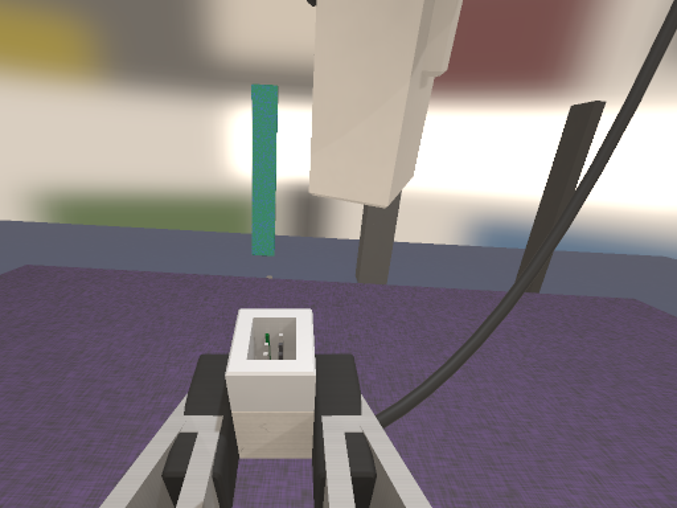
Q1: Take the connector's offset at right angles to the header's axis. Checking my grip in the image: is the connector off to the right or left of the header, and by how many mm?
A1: Right, 11.2 mm
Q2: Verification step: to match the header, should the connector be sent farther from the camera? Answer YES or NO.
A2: YES
